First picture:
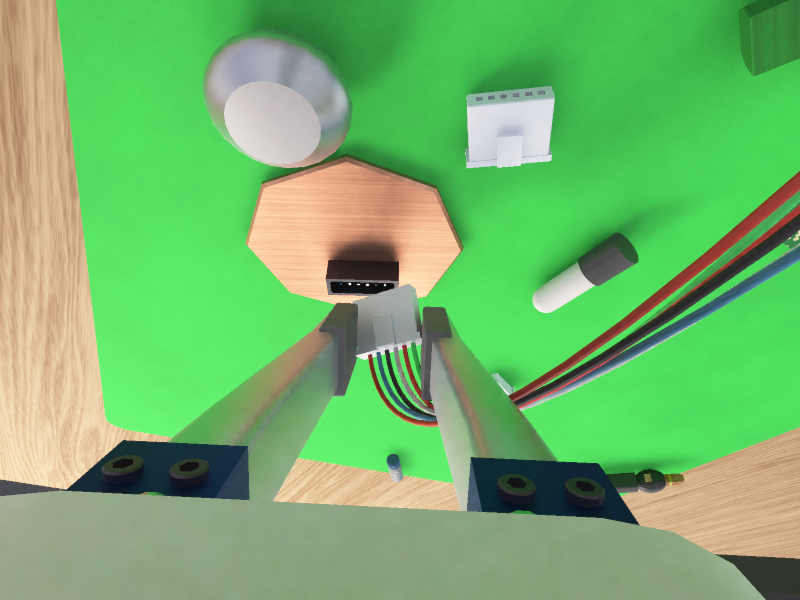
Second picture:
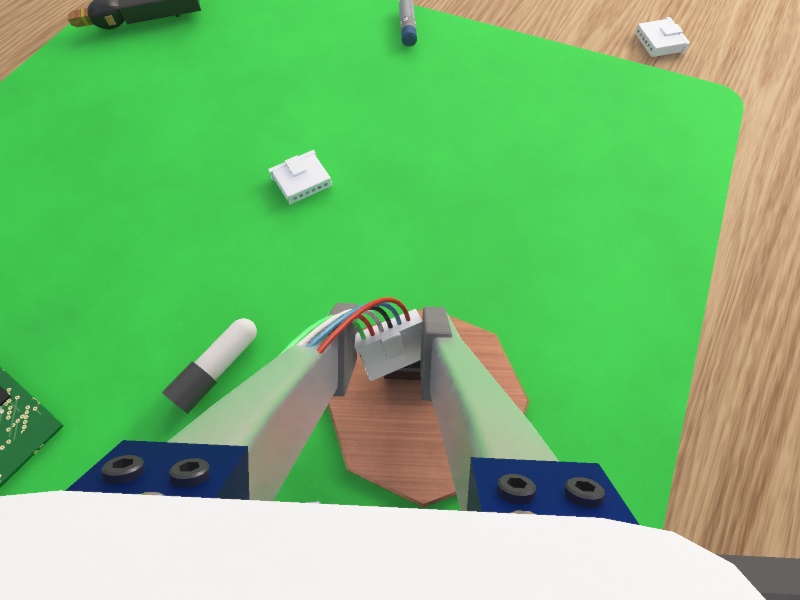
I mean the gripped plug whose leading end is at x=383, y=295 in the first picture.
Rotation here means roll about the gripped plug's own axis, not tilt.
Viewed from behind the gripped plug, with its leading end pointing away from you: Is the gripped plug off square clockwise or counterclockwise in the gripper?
Counterclockwise
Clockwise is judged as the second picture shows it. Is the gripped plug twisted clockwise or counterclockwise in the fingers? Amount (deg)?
24° counterclockwise
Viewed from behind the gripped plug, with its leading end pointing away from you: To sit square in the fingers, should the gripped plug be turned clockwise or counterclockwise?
Clockwise
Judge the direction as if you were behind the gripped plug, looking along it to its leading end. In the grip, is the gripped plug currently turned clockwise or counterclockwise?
Counterclockwise
